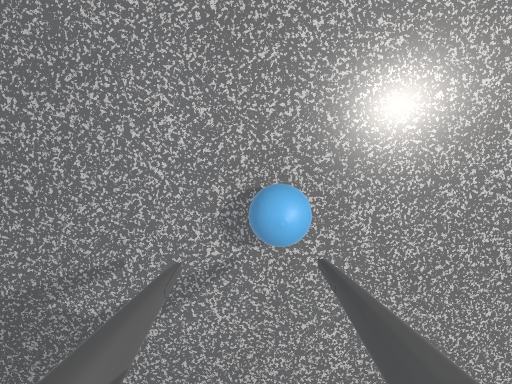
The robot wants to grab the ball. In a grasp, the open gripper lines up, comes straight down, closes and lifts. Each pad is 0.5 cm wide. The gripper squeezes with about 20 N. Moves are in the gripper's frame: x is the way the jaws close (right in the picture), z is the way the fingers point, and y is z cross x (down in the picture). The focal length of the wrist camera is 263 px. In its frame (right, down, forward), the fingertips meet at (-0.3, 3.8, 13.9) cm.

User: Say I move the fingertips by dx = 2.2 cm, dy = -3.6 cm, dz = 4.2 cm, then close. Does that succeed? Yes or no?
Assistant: No
